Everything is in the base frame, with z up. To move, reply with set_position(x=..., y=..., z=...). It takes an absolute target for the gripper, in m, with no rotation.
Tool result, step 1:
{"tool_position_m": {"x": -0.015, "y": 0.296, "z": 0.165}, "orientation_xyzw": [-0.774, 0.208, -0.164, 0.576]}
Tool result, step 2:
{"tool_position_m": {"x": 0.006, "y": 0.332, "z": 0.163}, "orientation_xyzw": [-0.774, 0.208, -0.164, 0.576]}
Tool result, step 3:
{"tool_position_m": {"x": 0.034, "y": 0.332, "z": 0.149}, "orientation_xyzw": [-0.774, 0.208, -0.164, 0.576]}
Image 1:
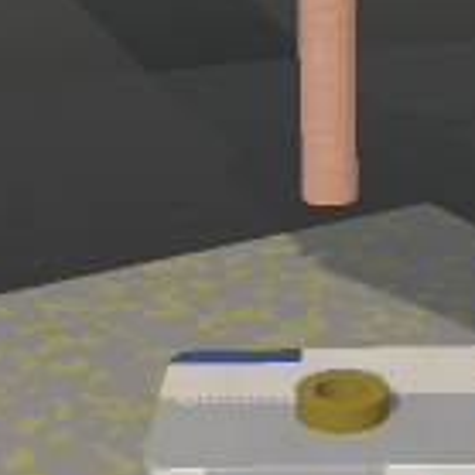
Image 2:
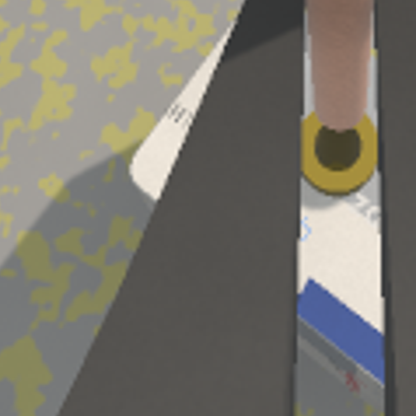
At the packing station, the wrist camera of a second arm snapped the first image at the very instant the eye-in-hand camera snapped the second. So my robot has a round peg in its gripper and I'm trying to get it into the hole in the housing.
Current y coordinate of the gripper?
0.332 m

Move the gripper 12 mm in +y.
set_position(x=0.034, y=0.344, z=0.149)

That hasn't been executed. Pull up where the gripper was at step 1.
{"x": -0.015, "y": 0.296, "z": 0.165}
